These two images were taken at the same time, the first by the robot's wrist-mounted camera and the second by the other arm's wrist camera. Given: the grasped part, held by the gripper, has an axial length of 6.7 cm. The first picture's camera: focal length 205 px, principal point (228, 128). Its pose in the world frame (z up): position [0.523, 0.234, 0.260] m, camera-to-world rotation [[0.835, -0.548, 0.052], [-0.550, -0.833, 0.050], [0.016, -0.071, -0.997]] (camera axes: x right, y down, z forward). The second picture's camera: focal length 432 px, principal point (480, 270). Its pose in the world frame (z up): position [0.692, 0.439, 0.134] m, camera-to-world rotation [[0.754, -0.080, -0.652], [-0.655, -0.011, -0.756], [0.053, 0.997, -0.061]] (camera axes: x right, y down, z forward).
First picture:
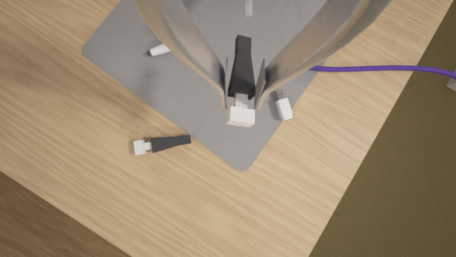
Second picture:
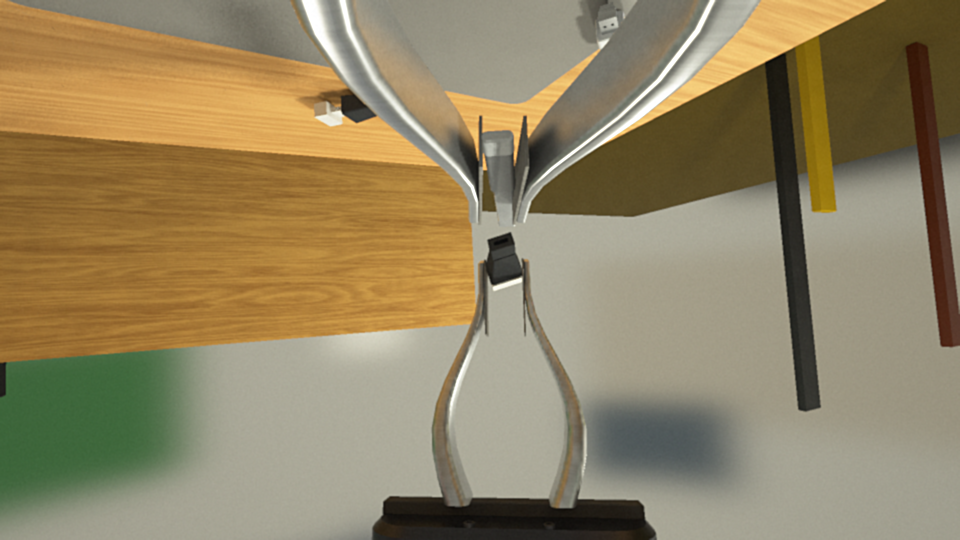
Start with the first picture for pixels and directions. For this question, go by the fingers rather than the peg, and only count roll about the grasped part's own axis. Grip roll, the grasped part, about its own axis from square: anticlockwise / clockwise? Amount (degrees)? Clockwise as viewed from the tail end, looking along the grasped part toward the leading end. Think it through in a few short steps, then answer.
Across its leading end, its midline runs from (236, 36) to (250, 40)
Square in the fingers, that would run from (236, 38) to (250, 38)
So it's rolled about 17° clockwise
Answer: 17° clockwise
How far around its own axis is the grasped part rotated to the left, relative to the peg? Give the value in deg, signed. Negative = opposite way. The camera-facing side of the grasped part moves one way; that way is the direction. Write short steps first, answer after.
Across its leading end, its midline runs from (236, 36) to (250, 40)
Matched to the peg, that would run from (236, 38) to (250, 38)
So it's rolled about 17° to the right
Answer: -17
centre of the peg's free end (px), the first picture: (248, 15)
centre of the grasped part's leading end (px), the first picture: (243, 38)
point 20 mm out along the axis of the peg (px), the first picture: (248, 37)
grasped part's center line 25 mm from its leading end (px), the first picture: (242, 67)
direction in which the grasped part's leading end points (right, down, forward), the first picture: [0.05, -0.96, 0.28]
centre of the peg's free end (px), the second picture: (507, 224)
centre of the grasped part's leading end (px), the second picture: (501, 241)
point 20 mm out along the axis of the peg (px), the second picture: (509, 241)
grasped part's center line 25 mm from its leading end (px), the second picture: (502, 258)
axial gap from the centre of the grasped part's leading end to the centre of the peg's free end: 20.8 mm
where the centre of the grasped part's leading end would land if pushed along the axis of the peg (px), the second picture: (498, 224)
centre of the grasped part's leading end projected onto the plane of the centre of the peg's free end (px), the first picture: (243, 16)
